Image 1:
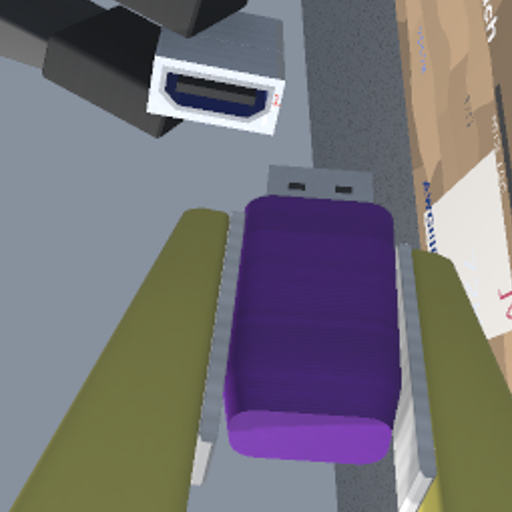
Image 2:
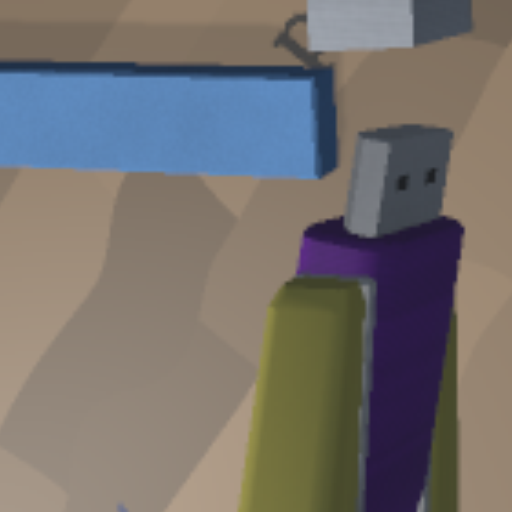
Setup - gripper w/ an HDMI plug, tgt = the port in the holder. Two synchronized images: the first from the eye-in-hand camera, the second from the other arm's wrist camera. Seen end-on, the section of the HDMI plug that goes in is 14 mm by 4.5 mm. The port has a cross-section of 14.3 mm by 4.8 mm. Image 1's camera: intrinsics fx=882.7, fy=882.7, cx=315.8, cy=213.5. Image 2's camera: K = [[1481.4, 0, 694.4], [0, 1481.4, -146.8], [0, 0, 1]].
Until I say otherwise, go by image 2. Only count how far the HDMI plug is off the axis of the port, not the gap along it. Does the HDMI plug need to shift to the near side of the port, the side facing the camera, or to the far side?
near

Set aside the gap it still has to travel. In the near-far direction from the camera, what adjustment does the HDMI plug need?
Move it nearer the camera.

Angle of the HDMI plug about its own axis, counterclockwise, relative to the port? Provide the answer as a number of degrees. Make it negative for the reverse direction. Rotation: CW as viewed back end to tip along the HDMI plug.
+9

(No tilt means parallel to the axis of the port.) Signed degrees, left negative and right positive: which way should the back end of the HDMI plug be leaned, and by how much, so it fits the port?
+11°

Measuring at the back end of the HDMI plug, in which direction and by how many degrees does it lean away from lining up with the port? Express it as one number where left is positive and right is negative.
+11°
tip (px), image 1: (319, 179)
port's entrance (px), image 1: (215, 96)
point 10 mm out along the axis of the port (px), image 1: (212, 129)
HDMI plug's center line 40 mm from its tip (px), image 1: (309, 431)
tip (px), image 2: (402, 131)
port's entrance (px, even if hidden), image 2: (396, 40)
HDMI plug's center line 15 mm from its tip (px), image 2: (378, 286)
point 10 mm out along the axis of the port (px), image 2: (401, 157)
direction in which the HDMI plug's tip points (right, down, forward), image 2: [0.14, -0.99, 0.07]
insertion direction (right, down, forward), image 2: [-0.05, -1.00, 0.05]
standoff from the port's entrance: 0.0097 m
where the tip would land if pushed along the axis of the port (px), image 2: (398, 30)
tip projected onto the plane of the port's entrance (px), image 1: (316, 146)
